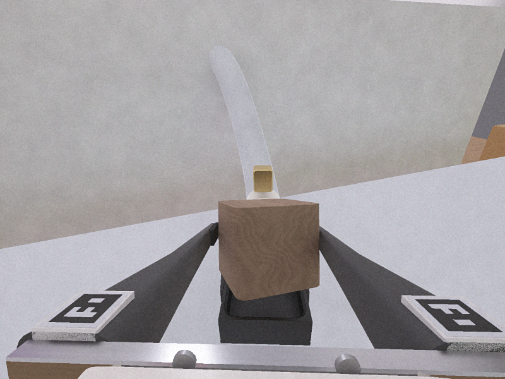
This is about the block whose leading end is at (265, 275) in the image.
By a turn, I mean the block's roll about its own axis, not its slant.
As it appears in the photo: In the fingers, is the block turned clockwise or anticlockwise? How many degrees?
Anticlockwise, 23 degrees
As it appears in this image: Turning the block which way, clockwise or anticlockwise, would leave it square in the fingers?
Clockwise
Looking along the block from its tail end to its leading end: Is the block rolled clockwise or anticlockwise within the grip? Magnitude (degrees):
Anticlockwise, 23 degrees
